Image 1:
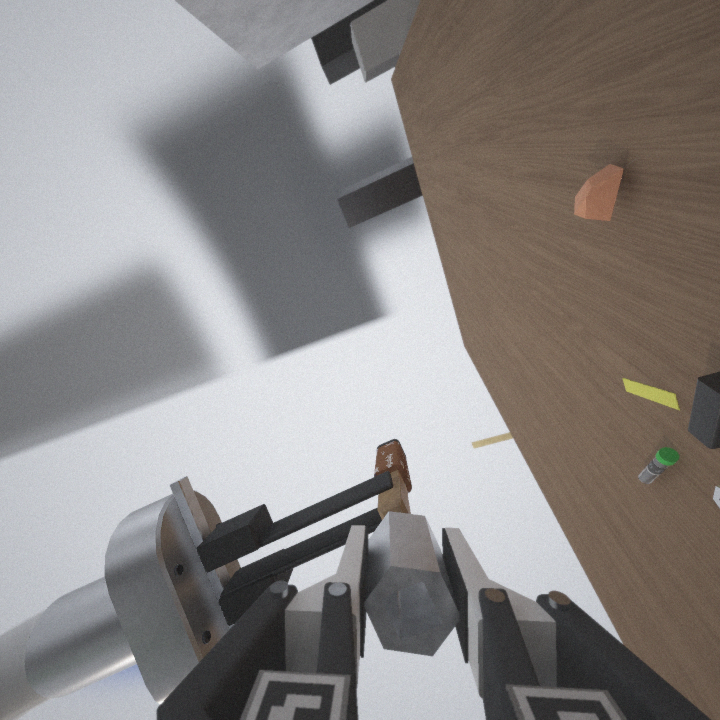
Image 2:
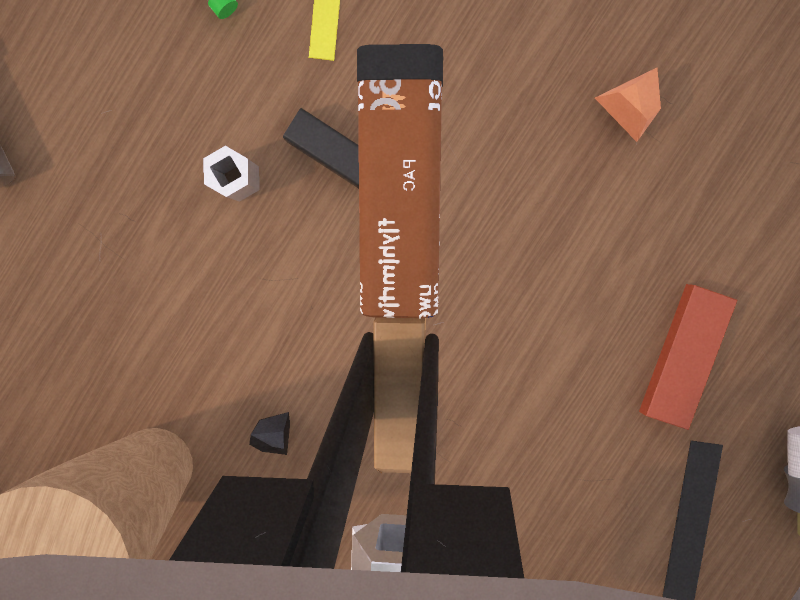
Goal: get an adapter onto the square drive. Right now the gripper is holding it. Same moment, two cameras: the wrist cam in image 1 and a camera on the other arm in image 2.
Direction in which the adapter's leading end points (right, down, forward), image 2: [0.02, -0.98, -0.21]
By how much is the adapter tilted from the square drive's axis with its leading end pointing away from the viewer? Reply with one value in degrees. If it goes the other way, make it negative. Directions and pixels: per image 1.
-1
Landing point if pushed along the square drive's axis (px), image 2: (401, 459)
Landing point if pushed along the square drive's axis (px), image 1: (401, 514)
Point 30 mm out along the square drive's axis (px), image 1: (397, 557)
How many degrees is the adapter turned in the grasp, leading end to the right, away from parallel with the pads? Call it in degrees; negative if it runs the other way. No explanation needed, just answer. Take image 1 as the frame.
0
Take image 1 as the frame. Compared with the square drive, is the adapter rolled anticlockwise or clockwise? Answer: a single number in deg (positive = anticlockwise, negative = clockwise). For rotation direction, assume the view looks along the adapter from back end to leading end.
1
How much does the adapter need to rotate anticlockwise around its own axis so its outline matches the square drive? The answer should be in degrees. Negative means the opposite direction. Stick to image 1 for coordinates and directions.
-1
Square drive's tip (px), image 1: (394, 517)
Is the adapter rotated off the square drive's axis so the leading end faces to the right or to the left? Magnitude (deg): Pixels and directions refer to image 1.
1 deg left
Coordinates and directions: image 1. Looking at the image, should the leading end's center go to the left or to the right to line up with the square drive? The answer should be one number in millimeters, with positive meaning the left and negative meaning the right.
3.0
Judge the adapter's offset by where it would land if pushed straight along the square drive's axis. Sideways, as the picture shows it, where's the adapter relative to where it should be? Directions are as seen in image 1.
Too far right
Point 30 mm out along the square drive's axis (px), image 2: (399, 564)
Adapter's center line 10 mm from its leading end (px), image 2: (400, 569)
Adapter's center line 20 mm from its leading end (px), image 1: (408, 580)
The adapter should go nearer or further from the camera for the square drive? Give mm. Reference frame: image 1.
Further, 1.3 mm.
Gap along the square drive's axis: 23.9 mm
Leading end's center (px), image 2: (400, 537)
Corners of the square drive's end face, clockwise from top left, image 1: (379, 511), (400, 502), (410, 523), (389, 532)
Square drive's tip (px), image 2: (399, 465)
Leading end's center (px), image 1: (404, 543)
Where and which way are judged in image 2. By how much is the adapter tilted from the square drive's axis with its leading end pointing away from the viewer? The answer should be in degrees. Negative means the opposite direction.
0
